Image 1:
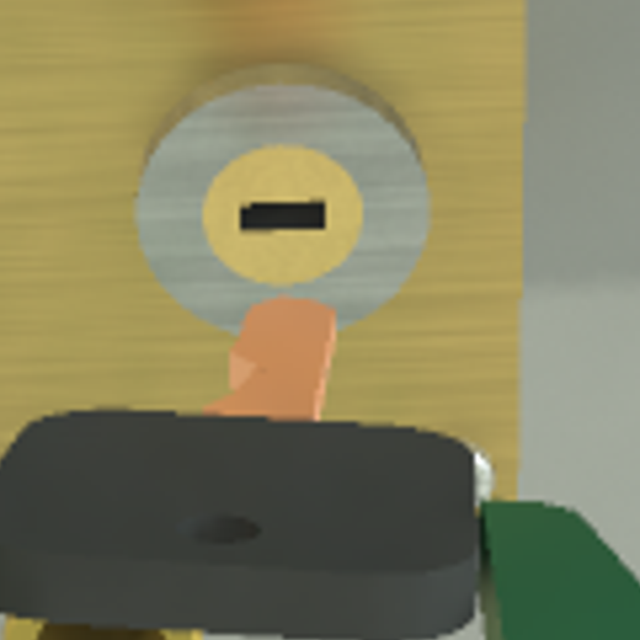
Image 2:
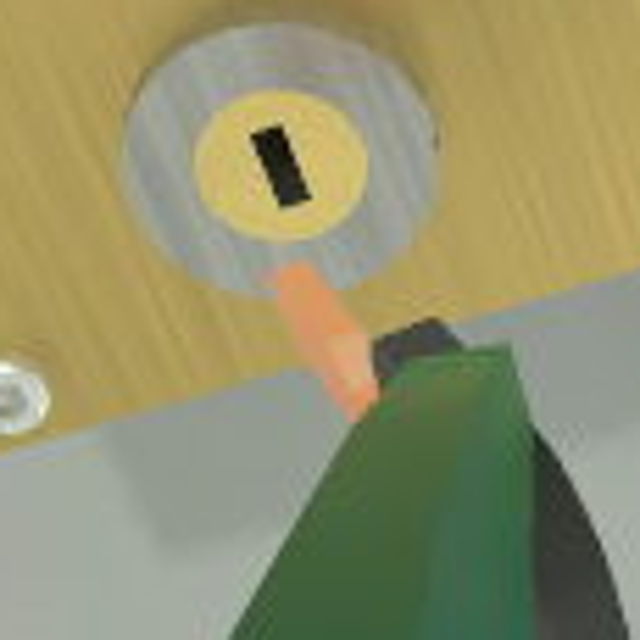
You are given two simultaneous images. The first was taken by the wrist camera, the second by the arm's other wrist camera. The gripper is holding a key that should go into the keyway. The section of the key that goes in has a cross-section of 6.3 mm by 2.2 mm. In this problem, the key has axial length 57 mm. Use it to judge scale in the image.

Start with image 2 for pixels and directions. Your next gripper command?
Swing the key's rear end 15 deg to the left and 12 deg further from the camera, pivoting on its tip. Turn it 4 deg anticlockwise, as seen from its rear end. Shift the key 1.0 mm to the left. Then guide it straight in.
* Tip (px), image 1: (292, 312)
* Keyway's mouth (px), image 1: (282, 216)
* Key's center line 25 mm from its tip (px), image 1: (264, 407)
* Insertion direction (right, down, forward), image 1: [0.01, -0.46, 0.89]
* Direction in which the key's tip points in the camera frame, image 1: [0.12, -0.15, 0.98]
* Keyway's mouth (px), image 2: (281, 167)
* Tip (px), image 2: (288, 283)
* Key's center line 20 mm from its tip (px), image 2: (375, 402)
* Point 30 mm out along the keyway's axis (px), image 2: (264, 411)
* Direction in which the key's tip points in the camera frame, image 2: [-0.33, -0.33, 0.88]
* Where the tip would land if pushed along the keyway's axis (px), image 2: (294, 167)
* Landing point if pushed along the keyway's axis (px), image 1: (286, 205)
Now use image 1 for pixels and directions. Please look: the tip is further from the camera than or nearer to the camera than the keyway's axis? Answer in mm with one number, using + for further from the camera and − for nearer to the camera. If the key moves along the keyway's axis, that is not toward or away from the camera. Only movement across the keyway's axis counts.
-0.9
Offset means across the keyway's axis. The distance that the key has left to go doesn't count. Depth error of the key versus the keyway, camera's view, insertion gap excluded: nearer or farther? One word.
nearer
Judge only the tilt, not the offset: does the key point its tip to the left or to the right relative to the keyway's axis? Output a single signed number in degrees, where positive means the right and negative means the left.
5
